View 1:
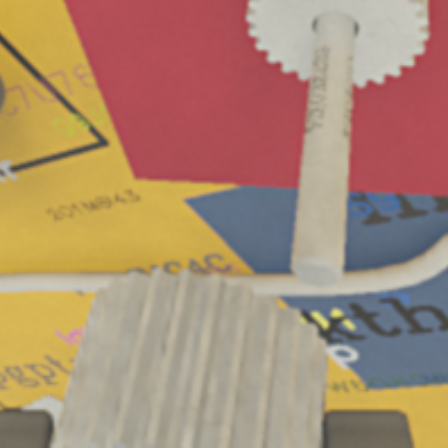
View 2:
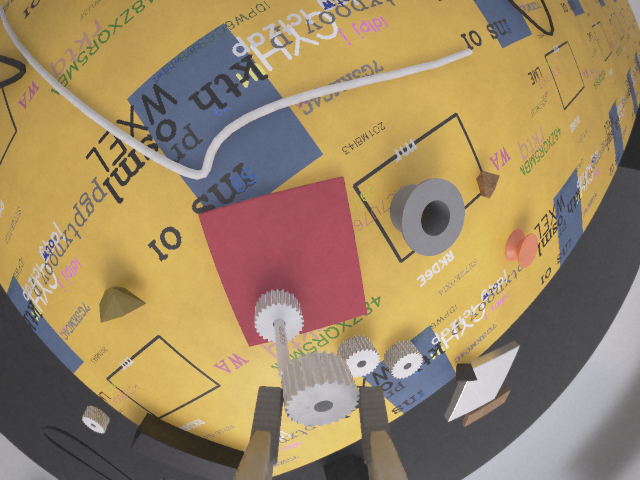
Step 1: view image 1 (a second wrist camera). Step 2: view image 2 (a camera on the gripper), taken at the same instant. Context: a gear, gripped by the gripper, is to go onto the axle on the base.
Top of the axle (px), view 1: (316, 276)
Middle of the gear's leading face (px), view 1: (207, 334)
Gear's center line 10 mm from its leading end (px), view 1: (190, 431)
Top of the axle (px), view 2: (285, 375)
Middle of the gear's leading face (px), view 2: (315, 375)
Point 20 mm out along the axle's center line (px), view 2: (291, 411)
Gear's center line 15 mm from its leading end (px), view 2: (322, 403)
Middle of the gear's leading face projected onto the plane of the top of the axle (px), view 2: (312, 364)
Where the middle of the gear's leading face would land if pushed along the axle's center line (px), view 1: (217, 277)
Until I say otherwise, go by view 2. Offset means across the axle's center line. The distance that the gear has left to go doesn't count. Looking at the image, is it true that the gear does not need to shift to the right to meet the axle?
Yes
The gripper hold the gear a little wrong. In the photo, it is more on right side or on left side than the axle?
Right side
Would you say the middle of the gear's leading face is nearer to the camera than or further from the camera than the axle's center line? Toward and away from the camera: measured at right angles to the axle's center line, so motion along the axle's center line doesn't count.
Nearer
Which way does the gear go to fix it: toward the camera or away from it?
Away from the camera, 4 mm.
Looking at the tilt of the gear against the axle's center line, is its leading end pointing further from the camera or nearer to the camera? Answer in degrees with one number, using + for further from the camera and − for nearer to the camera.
0
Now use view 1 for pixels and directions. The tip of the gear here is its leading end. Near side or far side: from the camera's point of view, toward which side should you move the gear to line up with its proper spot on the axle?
Near side
